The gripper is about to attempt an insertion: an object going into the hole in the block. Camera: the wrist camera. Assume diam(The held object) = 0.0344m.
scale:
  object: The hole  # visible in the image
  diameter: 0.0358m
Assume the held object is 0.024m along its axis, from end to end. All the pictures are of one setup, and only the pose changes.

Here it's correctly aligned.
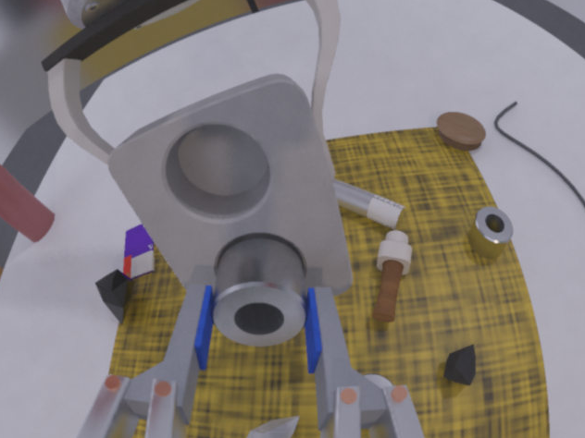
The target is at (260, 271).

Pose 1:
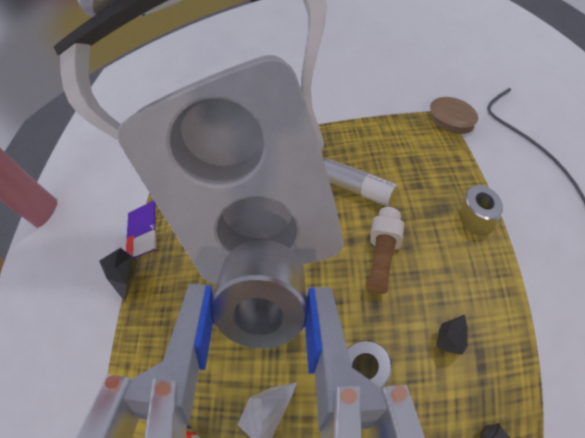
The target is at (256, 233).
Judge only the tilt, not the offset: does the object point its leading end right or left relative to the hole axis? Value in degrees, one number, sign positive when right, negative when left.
3
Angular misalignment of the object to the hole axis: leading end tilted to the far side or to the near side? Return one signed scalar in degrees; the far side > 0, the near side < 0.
9
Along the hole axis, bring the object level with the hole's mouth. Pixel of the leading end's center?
(263, 246)

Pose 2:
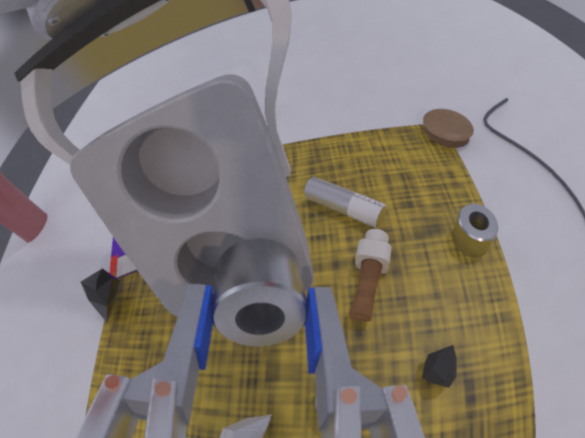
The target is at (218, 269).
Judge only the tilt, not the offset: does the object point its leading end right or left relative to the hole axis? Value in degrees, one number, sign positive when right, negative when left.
-3
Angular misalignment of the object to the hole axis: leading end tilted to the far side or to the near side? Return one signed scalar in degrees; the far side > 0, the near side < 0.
0
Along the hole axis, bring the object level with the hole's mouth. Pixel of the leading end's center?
(257, 269)

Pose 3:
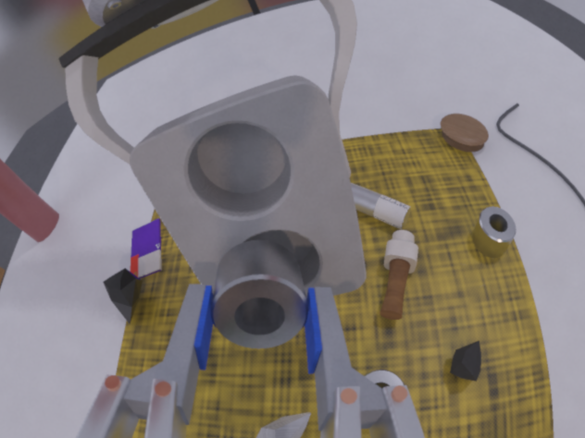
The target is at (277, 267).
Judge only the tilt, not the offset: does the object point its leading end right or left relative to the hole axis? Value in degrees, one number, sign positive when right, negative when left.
-2
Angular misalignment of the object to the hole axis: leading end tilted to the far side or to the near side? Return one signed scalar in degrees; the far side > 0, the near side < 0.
7
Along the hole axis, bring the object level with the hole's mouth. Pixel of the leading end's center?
(258, 269)

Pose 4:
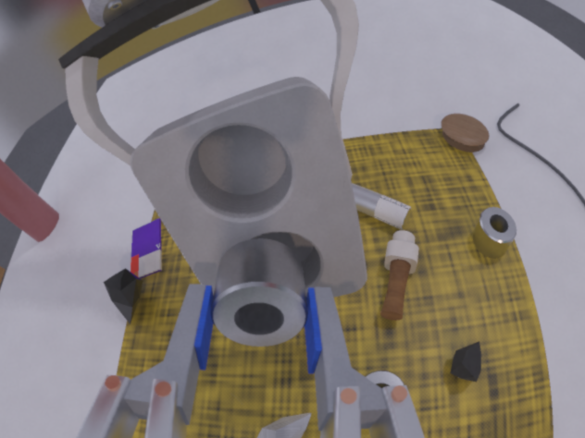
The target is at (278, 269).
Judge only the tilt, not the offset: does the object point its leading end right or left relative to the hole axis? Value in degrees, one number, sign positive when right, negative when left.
0
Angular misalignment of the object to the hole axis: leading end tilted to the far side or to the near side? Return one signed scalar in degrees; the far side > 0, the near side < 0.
0
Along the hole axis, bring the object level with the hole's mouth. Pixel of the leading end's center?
(260, 266)

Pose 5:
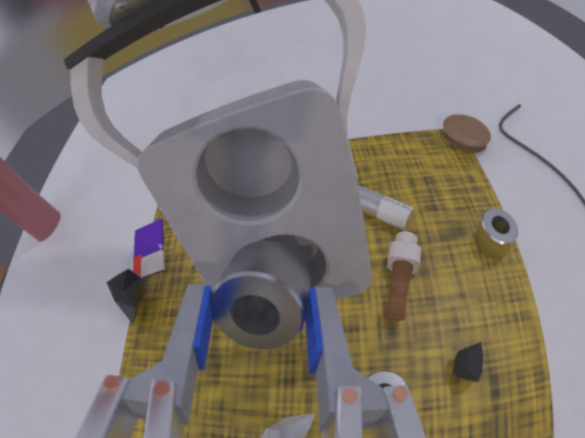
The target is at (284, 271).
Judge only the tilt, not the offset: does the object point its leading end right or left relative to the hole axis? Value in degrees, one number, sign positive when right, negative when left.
11
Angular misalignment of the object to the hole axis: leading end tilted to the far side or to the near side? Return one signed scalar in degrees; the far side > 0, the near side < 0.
11
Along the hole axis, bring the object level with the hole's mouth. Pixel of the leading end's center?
(268, 271)

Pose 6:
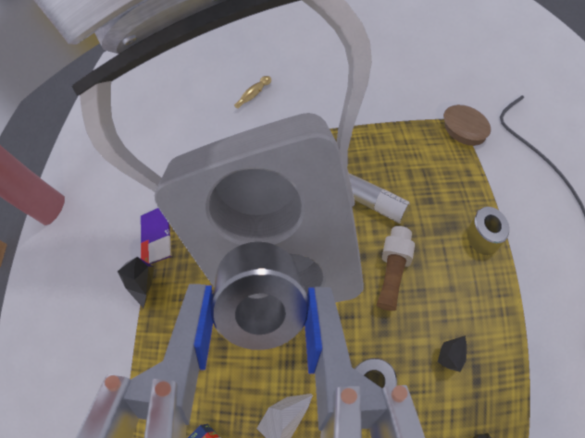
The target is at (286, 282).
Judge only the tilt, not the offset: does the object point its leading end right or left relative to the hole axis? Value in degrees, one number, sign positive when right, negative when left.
-5
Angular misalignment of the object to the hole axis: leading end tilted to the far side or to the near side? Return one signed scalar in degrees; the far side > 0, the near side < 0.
20
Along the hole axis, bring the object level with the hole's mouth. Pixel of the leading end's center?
(257, 257)

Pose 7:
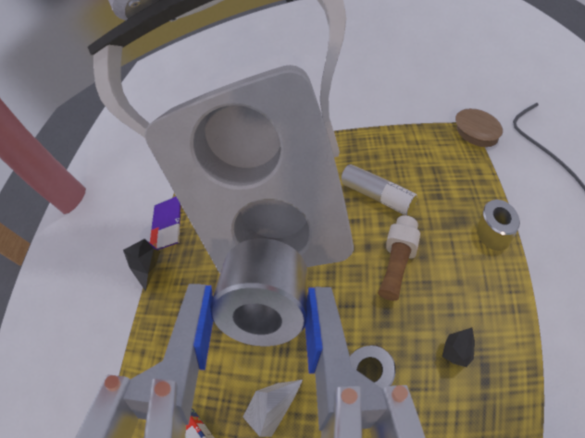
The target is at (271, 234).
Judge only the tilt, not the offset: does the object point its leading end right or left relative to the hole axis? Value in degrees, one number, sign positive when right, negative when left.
0
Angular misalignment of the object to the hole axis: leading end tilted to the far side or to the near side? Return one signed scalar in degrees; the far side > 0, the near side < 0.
0
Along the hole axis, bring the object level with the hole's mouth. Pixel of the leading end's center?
(270, 233)
